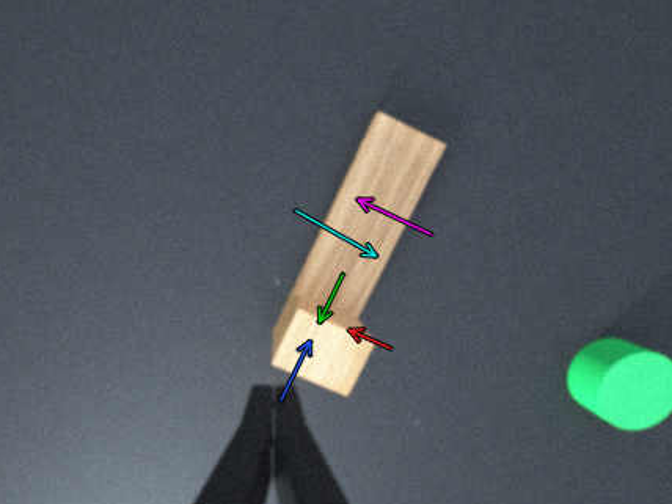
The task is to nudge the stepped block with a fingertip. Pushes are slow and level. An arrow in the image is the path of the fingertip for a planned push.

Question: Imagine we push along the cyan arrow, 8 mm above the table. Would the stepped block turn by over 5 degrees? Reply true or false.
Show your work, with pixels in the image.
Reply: The push goes from (295, 210) to (375, 255).
In the image, it goes mostly right.
The center of mass is at (337, 288). Projected to the push's height, it's at (334, 284).
The push's line passes above the center of mass.
Pushing right, above the center of mass, turns it clockwise.
Answer: true
